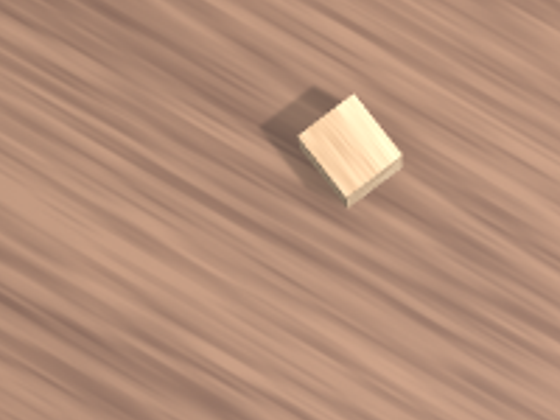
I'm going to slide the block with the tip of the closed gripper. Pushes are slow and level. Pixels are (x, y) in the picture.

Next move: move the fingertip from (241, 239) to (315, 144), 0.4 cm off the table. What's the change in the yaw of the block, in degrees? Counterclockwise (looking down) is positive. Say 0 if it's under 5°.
-29
